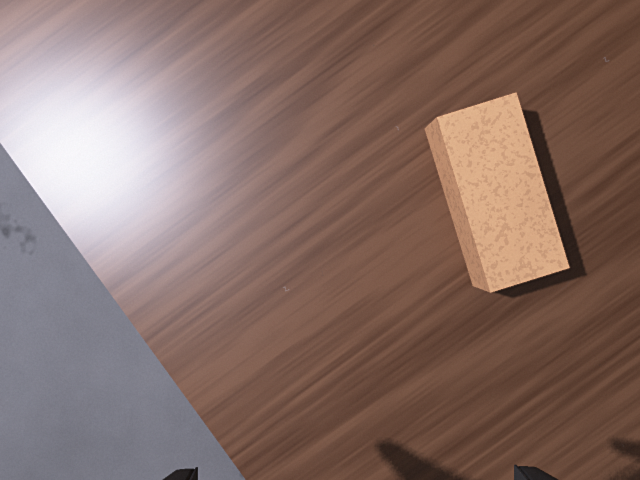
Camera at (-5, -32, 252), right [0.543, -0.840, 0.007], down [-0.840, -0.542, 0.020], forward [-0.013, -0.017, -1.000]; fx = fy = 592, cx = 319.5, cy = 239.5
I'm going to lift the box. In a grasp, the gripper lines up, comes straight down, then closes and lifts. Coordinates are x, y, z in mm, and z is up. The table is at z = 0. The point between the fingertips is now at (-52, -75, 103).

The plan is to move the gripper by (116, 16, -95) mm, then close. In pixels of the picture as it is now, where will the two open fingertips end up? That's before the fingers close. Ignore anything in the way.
(364, 120) and (559, 120)

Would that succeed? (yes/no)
no

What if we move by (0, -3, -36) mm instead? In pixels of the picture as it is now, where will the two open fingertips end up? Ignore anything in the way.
(230, 432) and (484, 431)

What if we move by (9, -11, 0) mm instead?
(253, 466) and (568, 464)
